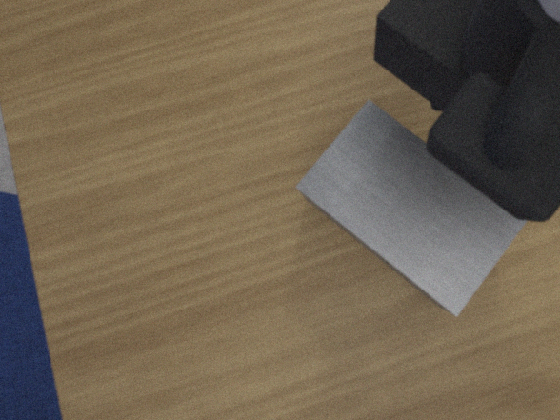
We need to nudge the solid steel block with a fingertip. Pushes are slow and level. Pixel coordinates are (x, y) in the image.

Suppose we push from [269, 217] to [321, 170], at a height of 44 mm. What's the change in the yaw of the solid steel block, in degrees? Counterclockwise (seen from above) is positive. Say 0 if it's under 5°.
-16
